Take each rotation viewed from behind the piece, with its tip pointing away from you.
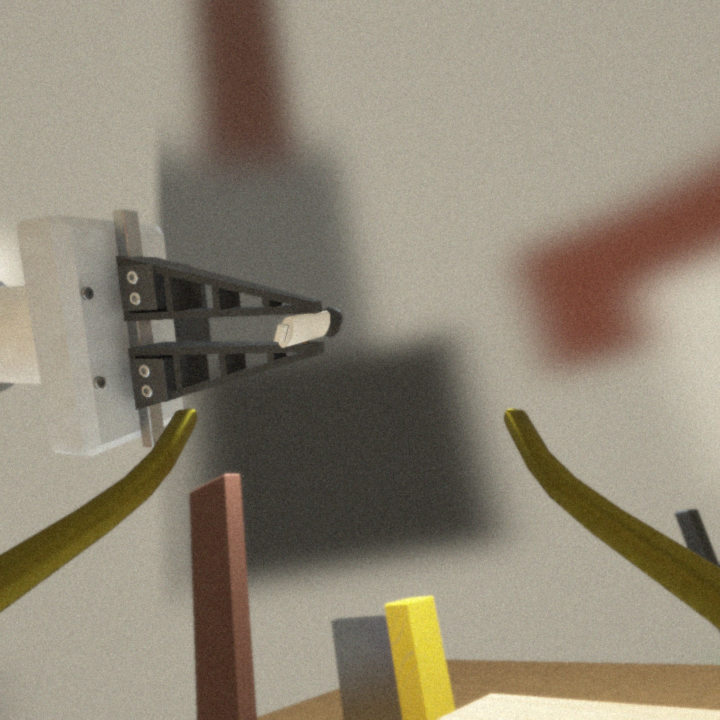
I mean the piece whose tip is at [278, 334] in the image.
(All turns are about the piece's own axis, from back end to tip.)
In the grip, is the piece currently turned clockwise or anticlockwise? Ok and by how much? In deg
19.7° anticlockwise
